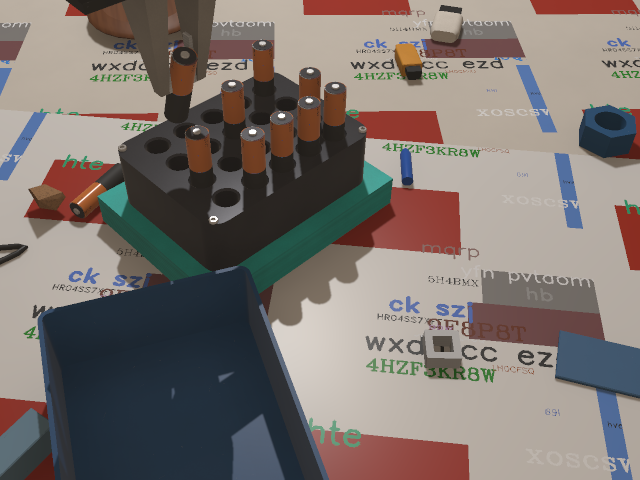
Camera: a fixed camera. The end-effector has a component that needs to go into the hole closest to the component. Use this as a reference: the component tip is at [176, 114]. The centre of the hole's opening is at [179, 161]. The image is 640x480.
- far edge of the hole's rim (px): [178, 154]
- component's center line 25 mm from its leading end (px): [180, 86]
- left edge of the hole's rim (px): [167, 163]
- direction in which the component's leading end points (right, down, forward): [-0.25, 0.51, 0.83]
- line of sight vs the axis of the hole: 51°
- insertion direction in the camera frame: [-0.02, 0.70, 0.71]
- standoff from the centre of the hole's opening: 39 mm
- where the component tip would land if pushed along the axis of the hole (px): [183, 164]

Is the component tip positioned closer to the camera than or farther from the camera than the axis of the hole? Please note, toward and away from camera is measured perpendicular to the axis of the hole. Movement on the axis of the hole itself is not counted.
closer

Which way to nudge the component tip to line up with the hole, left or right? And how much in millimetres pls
2 mm left

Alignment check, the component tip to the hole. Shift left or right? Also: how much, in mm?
2 mm left

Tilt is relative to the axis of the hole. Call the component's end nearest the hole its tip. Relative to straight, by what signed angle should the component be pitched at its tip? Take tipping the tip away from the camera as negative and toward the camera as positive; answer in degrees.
+16°

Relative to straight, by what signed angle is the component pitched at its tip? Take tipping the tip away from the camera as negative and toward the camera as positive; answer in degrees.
-16°
